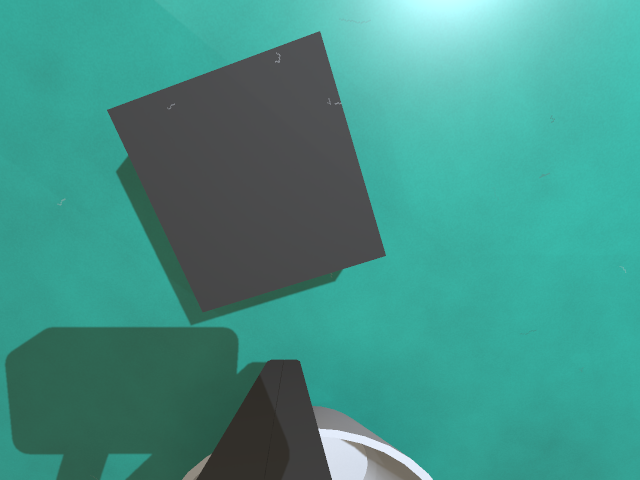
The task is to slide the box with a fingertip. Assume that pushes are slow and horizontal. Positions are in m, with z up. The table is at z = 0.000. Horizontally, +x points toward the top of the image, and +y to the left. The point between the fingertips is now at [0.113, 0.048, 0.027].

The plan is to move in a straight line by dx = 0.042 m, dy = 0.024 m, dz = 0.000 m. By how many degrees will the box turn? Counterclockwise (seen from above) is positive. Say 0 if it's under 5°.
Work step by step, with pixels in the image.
The push goes from [284, 363] to [213, 262].
In the image, it goes mostly up.
The center of mass is at [263, 179]. Projected to the push's height, it's at [259, 183].
The push's line passes left of the center of mass.
Pushing up, left of the center of mass, turns it clockwise.
Answer: -16

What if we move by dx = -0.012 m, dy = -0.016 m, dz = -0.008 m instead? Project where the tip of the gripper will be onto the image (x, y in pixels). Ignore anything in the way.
[324, 376]

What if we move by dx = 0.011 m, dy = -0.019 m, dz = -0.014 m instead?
[331, 320]
